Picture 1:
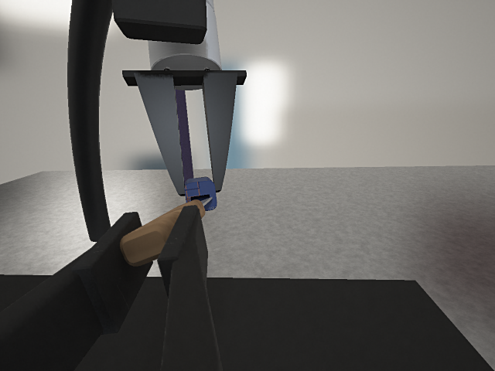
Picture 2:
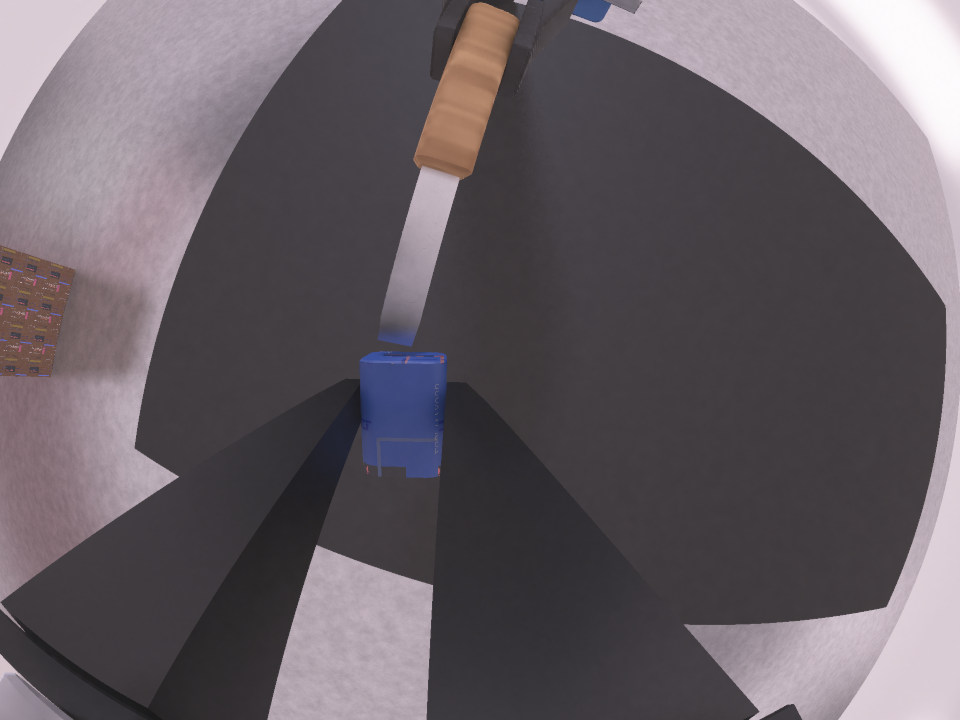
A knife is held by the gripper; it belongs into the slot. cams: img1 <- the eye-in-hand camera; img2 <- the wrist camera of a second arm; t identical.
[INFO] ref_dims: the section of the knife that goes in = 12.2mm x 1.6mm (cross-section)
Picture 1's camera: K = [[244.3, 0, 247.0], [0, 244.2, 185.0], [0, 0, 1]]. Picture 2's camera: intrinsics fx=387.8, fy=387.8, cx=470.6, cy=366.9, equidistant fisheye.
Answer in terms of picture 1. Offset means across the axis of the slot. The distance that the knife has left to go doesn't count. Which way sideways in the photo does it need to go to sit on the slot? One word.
left
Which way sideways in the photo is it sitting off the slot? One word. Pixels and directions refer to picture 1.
right
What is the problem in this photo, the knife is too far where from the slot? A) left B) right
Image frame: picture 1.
B
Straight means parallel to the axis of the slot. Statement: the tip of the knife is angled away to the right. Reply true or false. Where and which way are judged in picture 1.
true
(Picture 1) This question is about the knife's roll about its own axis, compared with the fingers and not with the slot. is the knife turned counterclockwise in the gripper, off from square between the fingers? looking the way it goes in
yes
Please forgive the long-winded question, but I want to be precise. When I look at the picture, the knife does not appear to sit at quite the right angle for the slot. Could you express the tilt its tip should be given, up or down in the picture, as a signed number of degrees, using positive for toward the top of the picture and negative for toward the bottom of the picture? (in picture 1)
+3°
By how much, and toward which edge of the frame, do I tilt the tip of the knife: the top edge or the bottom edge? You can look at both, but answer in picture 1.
3° toward the top edge
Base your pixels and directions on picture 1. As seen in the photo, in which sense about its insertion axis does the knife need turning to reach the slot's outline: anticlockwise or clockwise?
clockwise
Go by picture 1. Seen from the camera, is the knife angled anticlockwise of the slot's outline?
Yes
